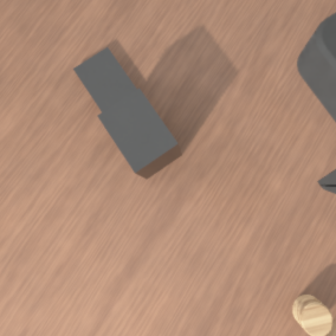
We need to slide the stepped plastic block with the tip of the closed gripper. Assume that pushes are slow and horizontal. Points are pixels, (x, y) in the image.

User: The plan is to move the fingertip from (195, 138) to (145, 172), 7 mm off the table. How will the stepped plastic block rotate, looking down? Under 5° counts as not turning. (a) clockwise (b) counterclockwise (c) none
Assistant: a
